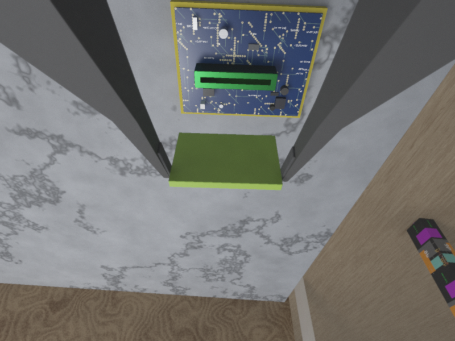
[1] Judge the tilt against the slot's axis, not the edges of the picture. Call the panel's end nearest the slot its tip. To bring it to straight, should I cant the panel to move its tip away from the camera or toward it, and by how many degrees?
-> Tip away from the camera, 4°
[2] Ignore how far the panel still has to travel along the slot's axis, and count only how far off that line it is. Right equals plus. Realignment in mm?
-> 5.9 mm
